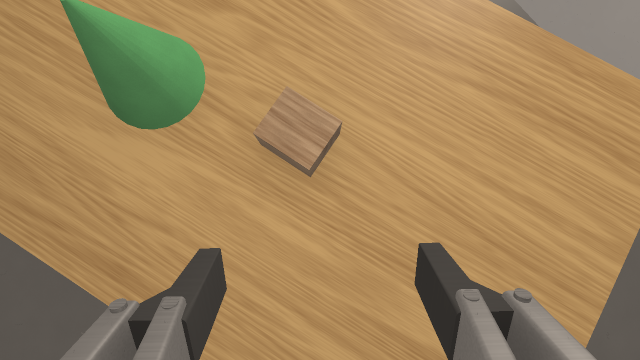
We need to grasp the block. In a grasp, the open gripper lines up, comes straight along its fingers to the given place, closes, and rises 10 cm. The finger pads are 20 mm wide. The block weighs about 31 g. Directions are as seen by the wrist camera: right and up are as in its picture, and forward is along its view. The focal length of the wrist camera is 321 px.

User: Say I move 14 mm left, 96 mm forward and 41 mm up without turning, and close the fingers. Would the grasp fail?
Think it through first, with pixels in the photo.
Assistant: Open fingertips: [244, 172] and [355, 169]
Their height above the table: 11 mm
Way in: clear.
The fingers overlap it by 17 mm from their tips.
They meet a corner or a slope.
That's too steep for friction to hold.
Answer: Yes.

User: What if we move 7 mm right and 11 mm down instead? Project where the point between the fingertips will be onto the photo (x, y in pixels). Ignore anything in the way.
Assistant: [337, 294]

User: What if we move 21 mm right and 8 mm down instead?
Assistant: [372, 288]
